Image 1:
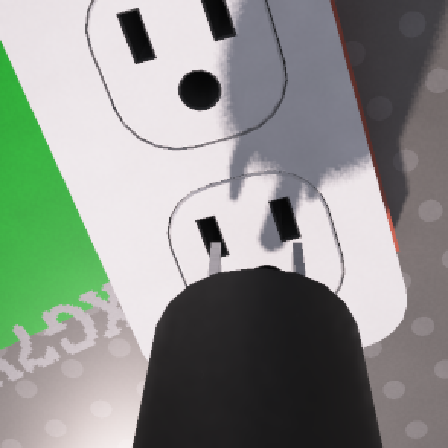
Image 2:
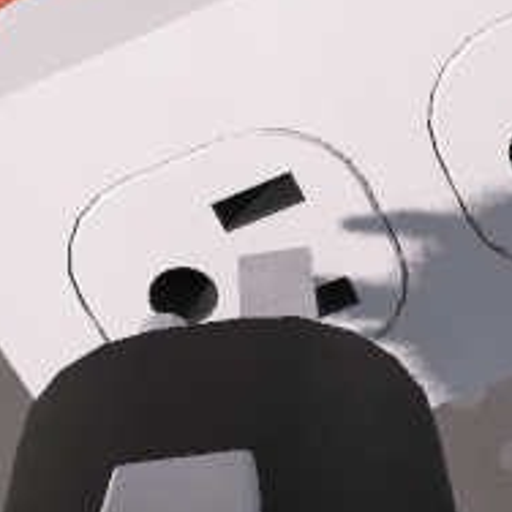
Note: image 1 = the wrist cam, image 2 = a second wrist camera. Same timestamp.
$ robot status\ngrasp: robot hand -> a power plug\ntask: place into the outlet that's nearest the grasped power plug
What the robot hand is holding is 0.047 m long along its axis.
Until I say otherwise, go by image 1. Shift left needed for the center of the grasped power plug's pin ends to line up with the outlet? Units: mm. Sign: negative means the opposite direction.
-0.1

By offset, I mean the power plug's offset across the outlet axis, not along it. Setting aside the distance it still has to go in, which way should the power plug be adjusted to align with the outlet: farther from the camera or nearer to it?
Nearer

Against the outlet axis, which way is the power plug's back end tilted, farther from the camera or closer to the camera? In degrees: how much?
closer, 1 degree

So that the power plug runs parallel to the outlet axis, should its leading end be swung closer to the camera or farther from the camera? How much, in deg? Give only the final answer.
closer, 1 degree

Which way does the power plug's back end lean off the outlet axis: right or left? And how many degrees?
0 degrees

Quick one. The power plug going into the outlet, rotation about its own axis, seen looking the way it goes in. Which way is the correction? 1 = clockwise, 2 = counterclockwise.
2
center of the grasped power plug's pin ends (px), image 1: (256, 284)
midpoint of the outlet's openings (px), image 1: (257, 253)
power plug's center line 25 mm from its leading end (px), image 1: (257, 409)
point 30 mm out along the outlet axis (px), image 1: (256, 392)
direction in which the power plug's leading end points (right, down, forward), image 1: [0.00, -0.35, 0.94]
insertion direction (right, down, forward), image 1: [0.00, -0.36, 0.93]
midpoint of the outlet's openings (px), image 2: (238, 274)
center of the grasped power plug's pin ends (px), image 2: (229, 322)
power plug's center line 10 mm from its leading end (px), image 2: (229, 399)
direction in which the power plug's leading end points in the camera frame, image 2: [-0.01, -0.37, 0.93]
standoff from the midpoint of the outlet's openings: 7.2 mm
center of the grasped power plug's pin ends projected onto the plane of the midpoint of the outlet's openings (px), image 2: (229, 274)
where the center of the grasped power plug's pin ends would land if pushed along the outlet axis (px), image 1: (256, 257)
